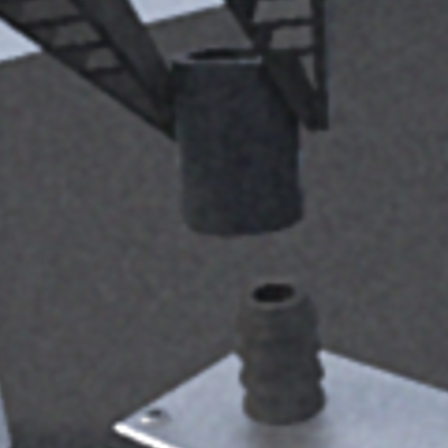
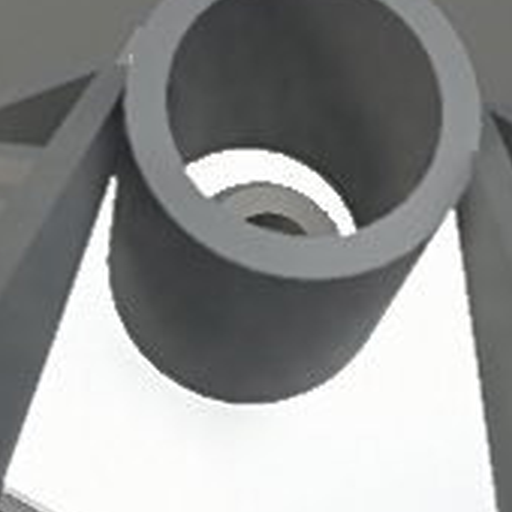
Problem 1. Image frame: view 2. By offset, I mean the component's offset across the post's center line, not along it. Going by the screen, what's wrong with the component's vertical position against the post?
It's low

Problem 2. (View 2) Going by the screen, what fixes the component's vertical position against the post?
Bring it higher

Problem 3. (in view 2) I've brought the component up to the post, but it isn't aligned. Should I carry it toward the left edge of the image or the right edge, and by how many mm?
The right edge, 3 mm

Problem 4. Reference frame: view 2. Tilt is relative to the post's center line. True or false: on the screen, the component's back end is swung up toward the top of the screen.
True
